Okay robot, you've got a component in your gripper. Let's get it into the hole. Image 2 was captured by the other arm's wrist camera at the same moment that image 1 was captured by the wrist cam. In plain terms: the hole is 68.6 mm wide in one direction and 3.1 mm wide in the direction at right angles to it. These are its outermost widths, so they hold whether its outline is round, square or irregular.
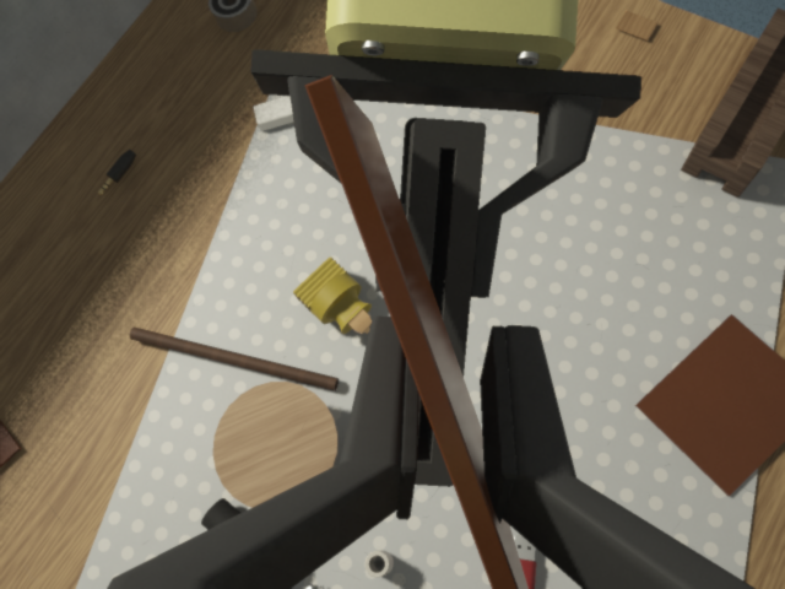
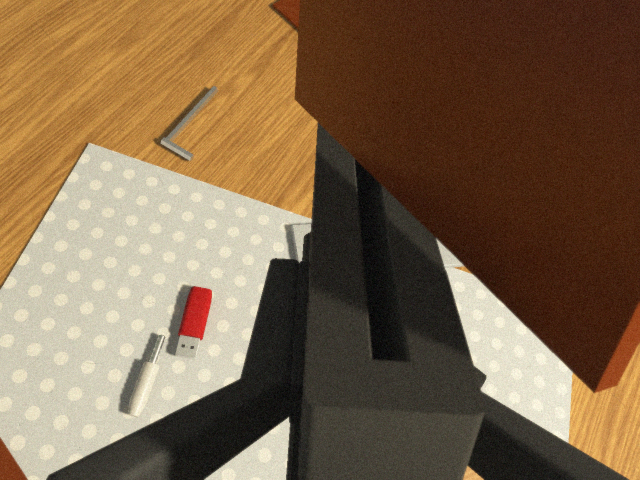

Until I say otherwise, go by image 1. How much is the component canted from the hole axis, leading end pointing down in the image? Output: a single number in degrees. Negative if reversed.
+1
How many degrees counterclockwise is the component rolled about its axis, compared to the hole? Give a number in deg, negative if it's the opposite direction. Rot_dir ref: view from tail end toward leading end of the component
+24
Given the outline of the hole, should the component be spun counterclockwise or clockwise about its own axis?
clockwise
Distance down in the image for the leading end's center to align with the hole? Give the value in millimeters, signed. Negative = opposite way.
+7
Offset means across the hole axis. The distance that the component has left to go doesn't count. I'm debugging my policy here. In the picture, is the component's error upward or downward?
Upward
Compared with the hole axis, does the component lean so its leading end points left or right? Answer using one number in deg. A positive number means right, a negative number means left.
+1
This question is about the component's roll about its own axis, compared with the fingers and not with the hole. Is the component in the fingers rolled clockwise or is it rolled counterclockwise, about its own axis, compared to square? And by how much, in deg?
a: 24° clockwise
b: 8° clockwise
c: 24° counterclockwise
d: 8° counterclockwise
c
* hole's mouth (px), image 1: x=435, y=312
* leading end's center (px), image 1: x=423, y=282
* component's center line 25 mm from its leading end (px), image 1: x=427, y=307
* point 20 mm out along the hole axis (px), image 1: x=441, y=338
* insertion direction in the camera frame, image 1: [0.00, -0.21, 0.98]
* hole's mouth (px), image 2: x=368, y=181
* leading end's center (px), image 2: x=398, y=193
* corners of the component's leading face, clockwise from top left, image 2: x=295, y=101, x=309, y=100, x=611, y=383, x=589, y=391
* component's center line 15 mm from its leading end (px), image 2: x=419, y=75
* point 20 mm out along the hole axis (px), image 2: x=386, y=30
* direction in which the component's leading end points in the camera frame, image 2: [-0.08, 0.83, 0.55]
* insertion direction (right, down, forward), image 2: [-0.06, 0.84, 0.53]
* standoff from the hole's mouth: 2 mm
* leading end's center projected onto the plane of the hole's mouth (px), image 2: x=396, y=207
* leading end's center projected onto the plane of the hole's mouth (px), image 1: x=422, y=280
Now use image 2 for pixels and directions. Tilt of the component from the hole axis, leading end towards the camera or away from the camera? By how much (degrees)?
1° away
